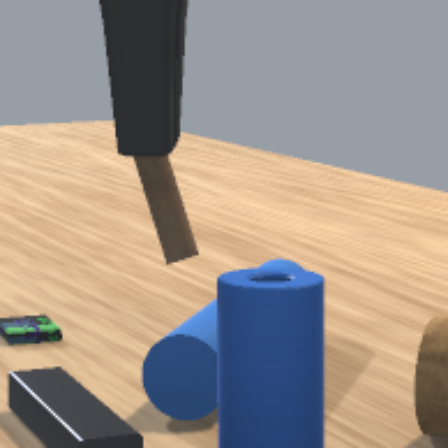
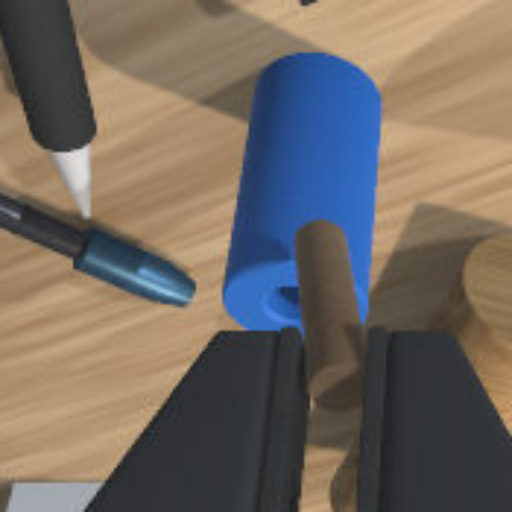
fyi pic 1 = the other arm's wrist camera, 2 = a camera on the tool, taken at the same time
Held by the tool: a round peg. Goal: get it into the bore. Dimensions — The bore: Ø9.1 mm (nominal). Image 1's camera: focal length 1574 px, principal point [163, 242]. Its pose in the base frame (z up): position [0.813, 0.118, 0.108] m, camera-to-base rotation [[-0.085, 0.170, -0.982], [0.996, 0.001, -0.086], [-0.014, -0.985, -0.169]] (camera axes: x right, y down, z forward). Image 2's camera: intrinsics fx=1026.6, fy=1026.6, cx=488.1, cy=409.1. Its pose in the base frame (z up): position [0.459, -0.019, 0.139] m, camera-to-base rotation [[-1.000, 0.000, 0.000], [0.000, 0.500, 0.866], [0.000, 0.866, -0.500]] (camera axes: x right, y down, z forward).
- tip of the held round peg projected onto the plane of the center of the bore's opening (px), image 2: [321, 228]
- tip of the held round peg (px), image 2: [320, 242]

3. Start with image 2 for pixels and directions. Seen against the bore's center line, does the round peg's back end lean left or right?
right

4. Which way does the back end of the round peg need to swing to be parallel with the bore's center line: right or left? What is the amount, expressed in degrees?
left, 7°
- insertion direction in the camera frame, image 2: [0.00, -0.87, 0.50]

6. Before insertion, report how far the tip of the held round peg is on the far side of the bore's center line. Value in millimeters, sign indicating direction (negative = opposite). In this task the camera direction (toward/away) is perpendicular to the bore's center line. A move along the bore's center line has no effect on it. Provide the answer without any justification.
-20

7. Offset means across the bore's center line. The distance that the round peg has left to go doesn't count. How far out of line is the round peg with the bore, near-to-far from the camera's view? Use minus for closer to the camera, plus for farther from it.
-20 mm
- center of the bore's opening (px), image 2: [295, 306]
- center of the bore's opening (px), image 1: [270, 277]
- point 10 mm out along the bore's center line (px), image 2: [288, 360]
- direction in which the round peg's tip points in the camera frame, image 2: [-0.19, -0.66, 0.73]
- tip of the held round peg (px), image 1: [183, 259]
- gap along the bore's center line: 3 mm
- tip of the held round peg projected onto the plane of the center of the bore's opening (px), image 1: [183, 271]

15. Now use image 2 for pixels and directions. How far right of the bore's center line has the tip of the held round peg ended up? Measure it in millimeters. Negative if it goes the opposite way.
3

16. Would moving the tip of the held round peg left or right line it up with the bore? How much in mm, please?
left, 3 mm
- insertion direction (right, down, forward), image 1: [0.01, 0.99, 0.17]
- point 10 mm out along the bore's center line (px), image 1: [270, 229]
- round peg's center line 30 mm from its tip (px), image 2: [339, 378]

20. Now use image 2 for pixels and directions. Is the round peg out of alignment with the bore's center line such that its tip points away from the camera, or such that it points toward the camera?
away

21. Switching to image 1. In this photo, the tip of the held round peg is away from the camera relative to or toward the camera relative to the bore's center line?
away

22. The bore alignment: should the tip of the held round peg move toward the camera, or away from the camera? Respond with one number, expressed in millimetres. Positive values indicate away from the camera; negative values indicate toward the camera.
-8
